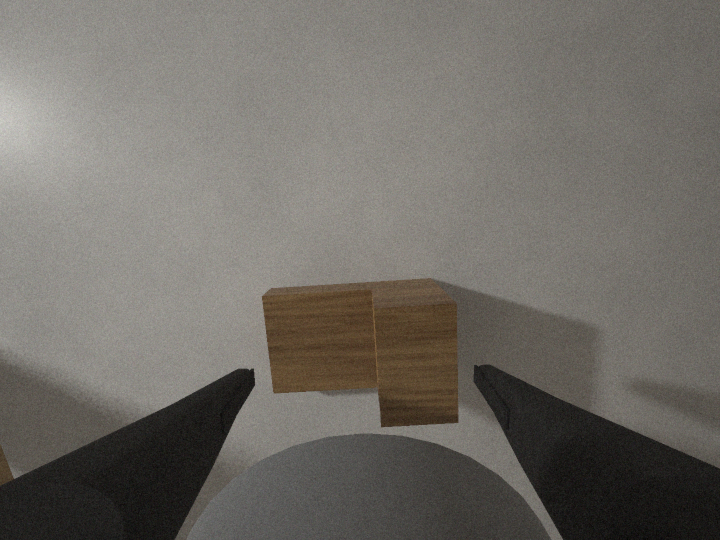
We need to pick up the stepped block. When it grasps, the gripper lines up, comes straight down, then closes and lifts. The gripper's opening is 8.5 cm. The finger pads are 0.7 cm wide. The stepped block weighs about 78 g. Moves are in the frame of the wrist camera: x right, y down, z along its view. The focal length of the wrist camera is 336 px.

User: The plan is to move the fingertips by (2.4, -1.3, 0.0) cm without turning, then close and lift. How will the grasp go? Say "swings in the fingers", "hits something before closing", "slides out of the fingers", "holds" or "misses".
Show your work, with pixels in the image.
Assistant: Open fingertips: (316, 343) and (536, 339)
Their height above the table: 5.2 cm
Way in: clear.
Between the pads: nothing. They close 0.3 cm short of it.
Answer: misses

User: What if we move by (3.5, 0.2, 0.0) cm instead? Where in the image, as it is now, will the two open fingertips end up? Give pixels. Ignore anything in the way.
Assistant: (345, 382) and (564, 379)

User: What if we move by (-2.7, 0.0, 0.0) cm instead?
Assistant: (186, 376) and (405, 373)

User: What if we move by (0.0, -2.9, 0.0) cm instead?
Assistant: (254, 301) and (473, 298)

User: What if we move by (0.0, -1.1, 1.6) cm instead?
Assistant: (266, 340) and (460, 337)

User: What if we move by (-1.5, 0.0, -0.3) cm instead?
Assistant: (212, 379) and (435, 376)

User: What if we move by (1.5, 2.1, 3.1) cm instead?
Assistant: (305, 399) and (482, 397)

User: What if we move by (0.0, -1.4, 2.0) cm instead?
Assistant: (268, 330) and (458, 327)
